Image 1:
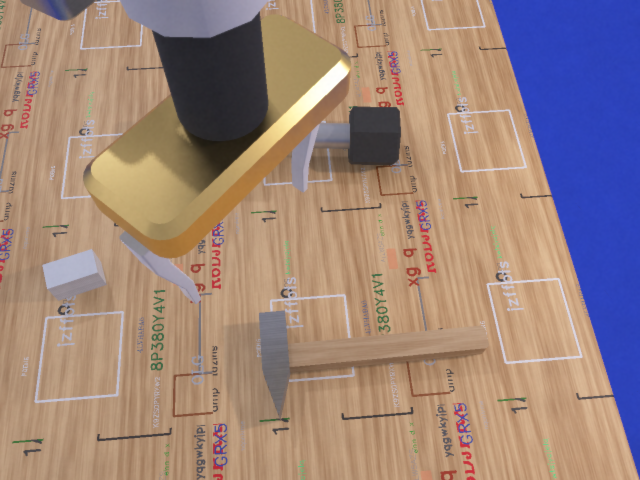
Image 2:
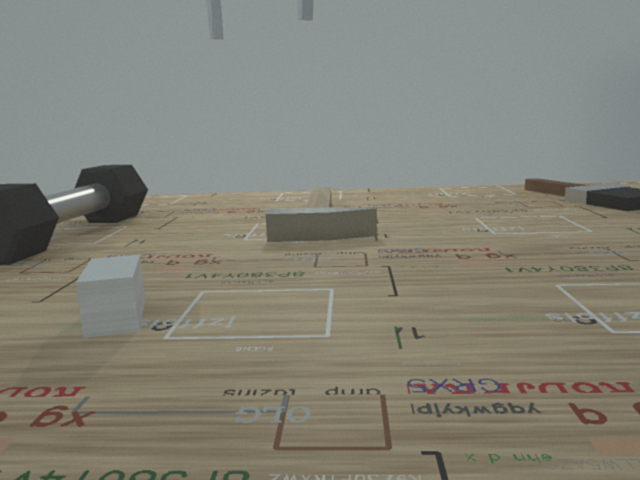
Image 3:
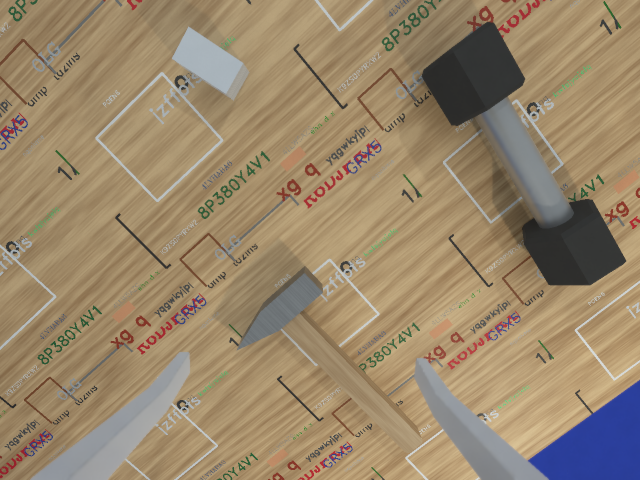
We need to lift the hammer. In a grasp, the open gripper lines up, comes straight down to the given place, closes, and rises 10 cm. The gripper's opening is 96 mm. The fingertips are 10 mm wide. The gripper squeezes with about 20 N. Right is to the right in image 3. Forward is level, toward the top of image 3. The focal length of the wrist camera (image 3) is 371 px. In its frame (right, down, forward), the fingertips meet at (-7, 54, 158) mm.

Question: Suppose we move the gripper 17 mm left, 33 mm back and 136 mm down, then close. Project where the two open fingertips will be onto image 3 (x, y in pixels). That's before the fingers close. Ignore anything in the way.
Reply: (225, 313) and (345, 316)

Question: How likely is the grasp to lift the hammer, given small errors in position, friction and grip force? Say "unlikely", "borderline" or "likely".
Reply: likely

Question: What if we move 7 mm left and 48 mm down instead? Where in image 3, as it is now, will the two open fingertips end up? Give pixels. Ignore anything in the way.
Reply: (204, 318) and (378, 323)

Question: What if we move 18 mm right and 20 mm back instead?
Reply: (233, 405) and (452, 410)
